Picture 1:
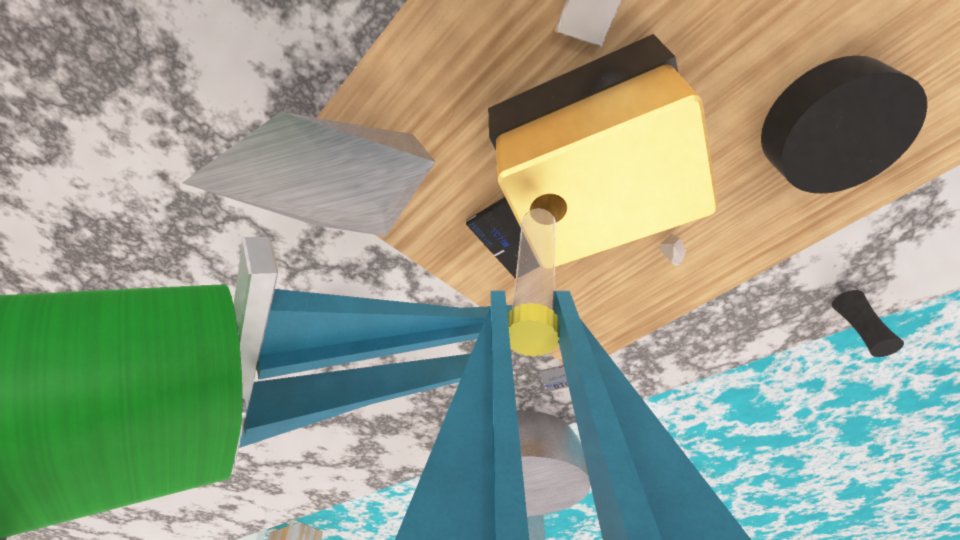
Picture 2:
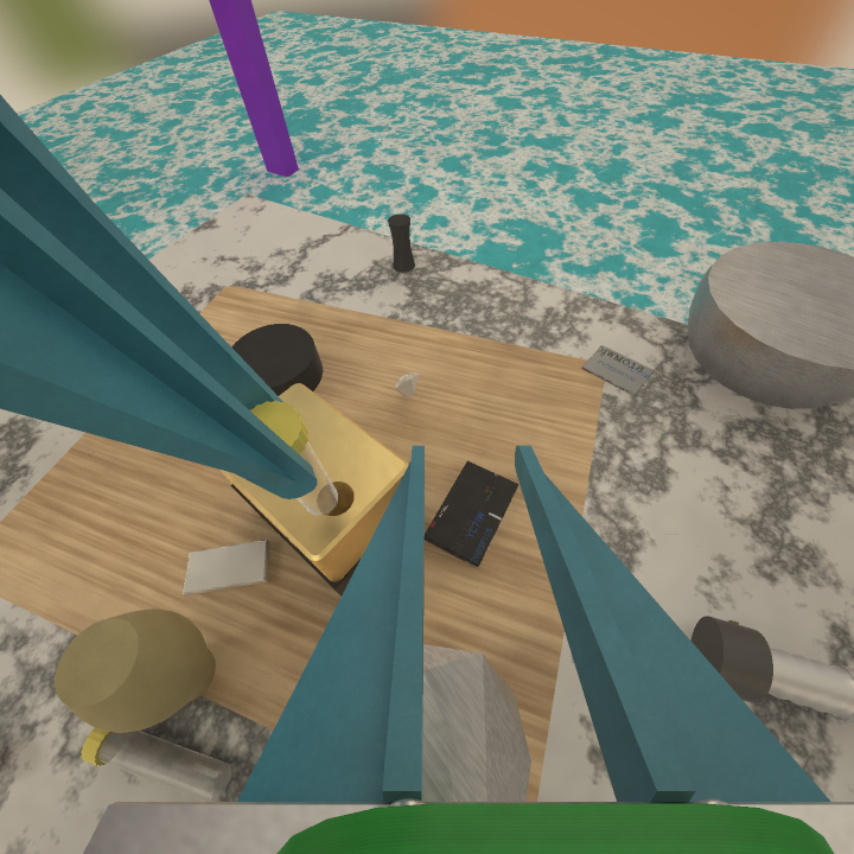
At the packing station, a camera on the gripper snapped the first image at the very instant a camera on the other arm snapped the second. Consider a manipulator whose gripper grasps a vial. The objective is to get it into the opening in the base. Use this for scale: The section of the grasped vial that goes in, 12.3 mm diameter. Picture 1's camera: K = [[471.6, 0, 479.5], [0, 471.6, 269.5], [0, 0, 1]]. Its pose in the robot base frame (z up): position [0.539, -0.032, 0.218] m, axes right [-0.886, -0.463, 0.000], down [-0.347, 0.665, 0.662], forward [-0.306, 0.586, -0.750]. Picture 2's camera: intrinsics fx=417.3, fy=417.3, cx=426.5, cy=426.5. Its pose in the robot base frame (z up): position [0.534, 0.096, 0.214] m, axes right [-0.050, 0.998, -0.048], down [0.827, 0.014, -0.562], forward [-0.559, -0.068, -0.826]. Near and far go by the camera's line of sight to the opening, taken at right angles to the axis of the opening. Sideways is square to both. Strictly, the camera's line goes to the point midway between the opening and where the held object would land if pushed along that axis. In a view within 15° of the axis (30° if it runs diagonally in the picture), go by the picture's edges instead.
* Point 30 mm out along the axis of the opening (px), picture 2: (315, 461)
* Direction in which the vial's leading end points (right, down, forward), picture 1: [0.13, -0.65, 0.75]
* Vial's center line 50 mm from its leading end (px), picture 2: (278, 440)
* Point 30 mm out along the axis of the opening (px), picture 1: (557, 258)
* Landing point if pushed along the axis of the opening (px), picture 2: (330, 513)
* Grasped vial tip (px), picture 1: (538, 221)
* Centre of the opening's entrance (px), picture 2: (335, 498)
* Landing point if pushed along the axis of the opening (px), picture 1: (535, 201)
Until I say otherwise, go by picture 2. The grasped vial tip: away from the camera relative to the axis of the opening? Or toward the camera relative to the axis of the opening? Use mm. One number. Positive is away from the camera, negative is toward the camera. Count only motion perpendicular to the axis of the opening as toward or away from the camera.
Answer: -4.7
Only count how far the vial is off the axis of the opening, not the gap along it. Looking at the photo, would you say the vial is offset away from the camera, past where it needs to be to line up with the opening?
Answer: No
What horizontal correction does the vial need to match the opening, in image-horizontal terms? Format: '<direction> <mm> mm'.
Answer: right 4.6 mm
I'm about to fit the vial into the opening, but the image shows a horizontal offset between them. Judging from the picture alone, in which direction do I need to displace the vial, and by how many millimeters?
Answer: Right, 4.6 mm.
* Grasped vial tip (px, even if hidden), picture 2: (321, 499)
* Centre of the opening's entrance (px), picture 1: (548, 209)
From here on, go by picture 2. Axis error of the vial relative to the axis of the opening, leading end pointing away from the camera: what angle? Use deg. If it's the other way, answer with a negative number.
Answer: 7
